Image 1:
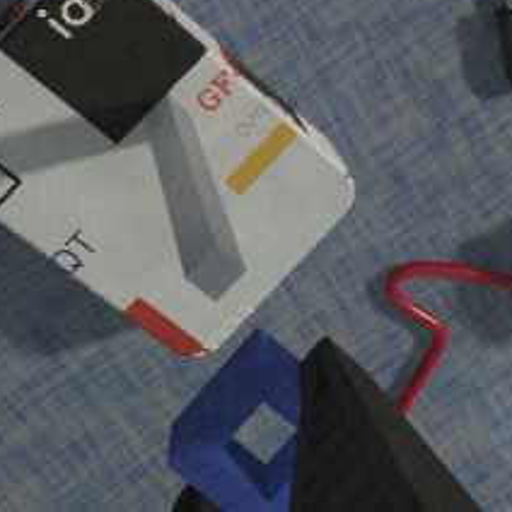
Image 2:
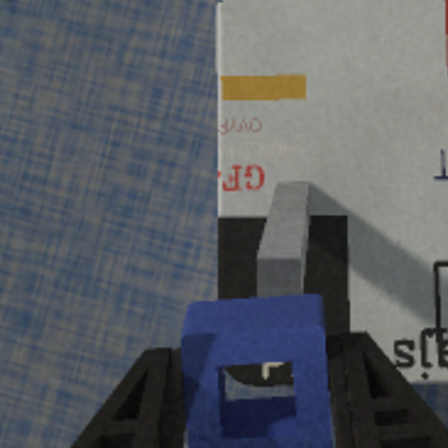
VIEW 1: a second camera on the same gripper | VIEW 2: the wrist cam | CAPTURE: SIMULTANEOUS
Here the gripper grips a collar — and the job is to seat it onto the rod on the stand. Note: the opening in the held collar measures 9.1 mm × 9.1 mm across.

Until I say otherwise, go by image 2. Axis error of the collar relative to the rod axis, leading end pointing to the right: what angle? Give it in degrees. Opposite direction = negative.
-4

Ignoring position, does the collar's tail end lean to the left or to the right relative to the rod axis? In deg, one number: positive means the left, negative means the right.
-4

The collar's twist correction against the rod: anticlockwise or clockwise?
The twist correction is clockwise.

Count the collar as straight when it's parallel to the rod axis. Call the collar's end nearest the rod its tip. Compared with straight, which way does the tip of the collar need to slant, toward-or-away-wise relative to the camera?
Away from the camera

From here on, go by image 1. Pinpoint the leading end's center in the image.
(263, 416)

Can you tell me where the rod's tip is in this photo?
(216, 274)

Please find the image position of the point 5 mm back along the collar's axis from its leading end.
(265, 438)

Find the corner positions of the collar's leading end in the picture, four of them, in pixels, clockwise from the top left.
(258, 323), (357, 406), (268, 507), (167, 426)

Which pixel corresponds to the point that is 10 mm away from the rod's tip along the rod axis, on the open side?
(226, 309)

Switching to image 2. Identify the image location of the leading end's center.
(259, 363)

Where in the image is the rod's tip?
(278, 281)

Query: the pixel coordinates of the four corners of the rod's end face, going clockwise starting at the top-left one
(256, 258), (300, 258), (301, 305), (256, 305)

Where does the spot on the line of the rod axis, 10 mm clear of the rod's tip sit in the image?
(275, 300)

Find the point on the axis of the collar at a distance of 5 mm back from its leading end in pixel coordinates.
(258, 386)

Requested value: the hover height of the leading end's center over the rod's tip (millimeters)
35.6 mm

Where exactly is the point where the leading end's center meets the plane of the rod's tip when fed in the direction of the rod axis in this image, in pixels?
(274, 284)

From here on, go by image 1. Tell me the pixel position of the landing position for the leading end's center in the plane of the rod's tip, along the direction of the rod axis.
(217, 269)

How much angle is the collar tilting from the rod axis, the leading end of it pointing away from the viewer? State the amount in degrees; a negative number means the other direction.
10

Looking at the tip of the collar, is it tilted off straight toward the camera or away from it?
Away
